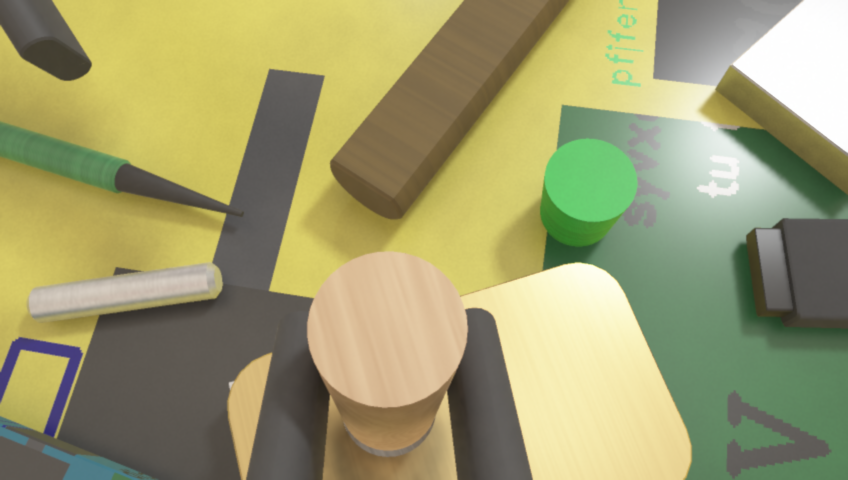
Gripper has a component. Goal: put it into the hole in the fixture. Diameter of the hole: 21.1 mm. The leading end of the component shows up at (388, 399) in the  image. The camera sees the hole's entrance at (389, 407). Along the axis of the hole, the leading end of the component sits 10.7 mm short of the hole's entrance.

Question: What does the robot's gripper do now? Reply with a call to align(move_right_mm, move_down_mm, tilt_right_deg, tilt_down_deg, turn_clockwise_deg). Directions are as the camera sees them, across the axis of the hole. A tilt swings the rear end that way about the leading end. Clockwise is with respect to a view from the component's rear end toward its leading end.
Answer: align(0.1, 0.0, 0, 0, 0)
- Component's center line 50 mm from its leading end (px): (388, 342)
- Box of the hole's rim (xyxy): [342, 360, 436, 456]
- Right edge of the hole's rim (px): (436, 407)
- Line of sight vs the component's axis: 9.0°
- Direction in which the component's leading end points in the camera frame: [-0.05, 0.38, 0.92]
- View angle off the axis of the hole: 8.4°
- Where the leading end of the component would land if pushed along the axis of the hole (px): (388, 407)
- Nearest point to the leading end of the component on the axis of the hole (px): (389, 399)
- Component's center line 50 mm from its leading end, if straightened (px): (388, 341)
